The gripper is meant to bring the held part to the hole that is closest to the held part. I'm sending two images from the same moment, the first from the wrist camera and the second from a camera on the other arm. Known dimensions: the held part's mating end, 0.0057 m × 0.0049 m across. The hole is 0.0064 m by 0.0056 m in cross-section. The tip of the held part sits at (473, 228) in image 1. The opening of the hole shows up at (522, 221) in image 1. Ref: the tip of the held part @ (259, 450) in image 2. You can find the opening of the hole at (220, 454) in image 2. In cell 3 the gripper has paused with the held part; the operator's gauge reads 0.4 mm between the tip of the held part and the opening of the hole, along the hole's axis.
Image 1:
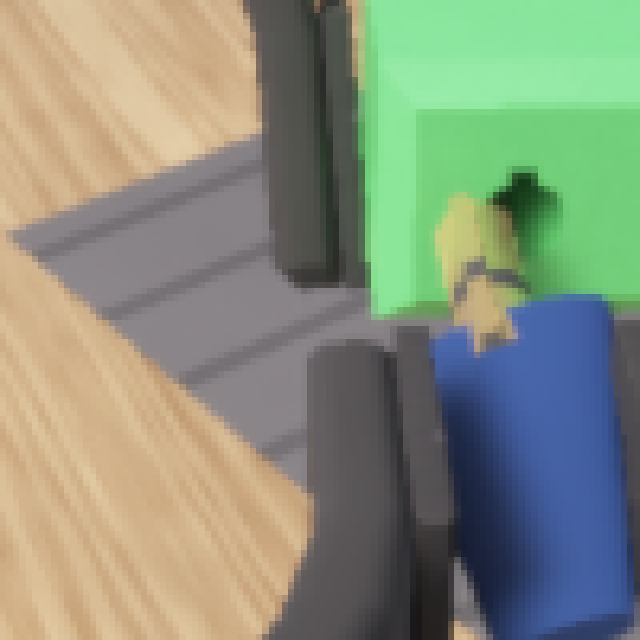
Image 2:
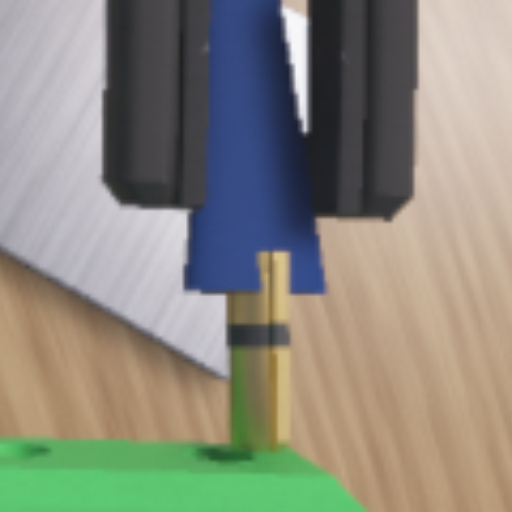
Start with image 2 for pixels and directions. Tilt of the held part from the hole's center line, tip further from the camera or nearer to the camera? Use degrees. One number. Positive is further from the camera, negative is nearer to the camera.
-7

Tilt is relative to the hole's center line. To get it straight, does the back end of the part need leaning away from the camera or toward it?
Toward the camera

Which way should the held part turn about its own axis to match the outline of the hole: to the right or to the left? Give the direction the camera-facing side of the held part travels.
Left

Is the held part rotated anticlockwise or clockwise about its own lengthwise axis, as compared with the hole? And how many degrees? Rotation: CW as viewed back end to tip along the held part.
22° anticlockwise

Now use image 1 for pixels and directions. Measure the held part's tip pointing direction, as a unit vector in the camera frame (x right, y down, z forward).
[-0.07, -0.49, 0.87]

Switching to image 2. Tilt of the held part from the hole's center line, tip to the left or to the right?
Right

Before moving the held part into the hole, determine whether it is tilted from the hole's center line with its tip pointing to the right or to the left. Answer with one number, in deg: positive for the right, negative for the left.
+4

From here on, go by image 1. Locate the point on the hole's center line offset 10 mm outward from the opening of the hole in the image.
(540, 293)

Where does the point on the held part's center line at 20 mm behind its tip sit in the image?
(518, 423)

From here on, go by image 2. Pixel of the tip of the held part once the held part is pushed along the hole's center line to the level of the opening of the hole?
(258, 455)

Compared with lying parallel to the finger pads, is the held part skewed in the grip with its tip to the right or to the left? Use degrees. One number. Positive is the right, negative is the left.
+2

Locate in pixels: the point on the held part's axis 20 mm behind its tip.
(253, 196)

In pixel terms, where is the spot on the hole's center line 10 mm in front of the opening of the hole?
(228, 327)

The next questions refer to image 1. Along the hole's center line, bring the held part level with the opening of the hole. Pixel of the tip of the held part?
(472, 225)
